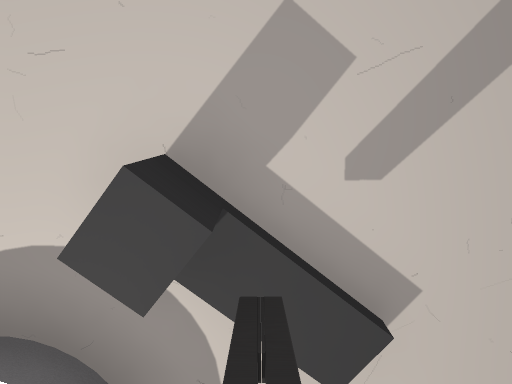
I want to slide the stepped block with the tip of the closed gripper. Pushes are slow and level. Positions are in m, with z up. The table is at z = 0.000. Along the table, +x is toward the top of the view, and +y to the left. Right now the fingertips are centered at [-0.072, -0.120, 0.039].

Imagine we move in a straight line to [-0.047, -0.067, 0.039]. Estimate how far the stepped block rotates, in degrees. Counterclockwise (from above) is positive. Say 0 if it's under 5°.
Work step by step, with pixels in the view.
The push goes from [260, 308] to [118, 245].
In the view, it goes mostly left.
The center of mass is at [220, 262]. Projected to the push's height, it's at [213, 287].
The push's line passes through the center of mass.
Pushing left, through the center of mass, slides it with almost no turn.
Answer: 0

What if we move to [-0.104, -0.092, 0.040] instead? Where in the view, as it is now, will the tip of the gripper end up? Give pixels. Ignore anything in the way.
[190, 381]

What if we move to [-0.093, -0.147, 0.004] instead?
[312, 307]
